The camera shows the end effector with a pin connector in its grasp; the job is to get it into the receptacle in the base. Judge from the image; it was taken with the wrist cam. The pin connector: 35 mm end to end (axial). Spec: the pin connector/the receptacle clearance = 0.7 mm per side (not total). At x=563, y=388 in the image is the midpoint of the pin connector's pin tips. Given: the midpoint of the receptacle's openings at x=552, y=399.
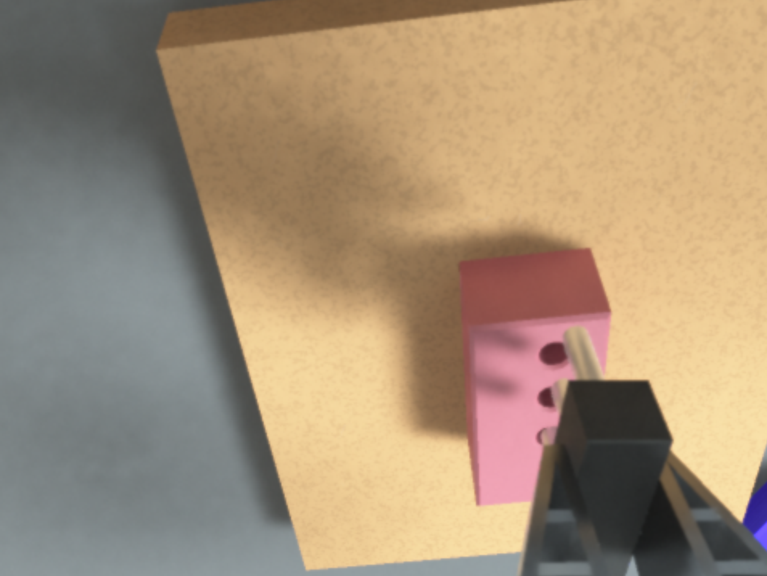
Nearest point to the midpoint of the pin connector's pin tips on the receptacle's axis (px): x=560, y=434
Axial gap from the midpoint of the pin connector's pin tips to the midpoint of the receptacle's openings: 10.0 mm
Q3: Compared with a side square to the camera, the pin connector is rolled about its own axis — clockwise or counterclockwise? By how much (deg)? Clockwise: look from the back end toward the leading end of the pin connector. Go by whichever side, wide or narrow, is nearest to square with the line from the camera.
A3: 23° clockwise
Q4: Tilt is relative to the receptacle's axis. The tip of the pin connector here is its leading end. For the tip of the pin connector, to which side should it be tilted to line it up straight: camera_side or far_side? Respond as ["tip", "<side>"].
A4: ["tip", "camera_side"]
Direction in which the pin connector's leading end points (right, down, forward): [-0.04, -0.68, 0.73]
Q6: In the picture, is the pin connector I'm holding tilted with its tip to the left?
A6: Yes
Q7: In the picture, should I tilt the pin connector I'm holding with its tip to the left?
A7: No
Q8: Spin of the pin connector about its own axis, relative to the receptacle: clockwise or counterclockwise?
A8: Clockwise
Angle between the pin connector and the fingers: 0°
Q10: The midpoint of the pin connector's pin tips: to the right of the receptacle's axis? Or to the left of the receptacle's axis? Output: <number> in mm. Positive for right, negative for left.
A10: 2.6
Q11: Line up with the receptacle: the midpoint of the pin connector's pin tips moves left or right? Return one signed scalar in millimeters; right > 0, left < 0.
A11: -2.6
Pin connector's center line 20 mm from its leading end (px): x=585, y=461
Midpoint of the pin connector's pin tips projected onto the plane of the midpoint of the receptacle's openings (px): x=554, y=353
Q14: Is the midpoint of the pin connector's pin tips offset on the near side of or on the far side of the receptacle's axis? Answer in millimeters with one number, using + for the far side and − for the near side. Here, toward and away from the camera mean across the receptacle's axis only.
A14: -12.5
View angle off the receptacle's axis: 46°
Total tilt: 4°
